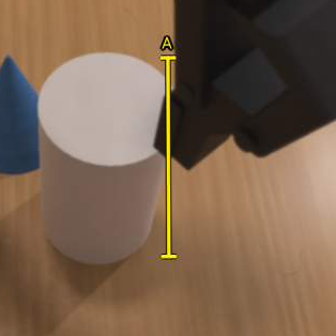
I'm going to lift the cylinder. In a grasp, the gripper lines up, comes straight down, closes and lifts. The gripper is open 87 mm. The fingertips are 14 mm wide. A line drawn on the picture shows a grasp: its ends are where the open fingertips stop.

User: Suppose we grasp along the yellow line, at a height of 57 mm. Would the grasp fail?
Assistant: Yes
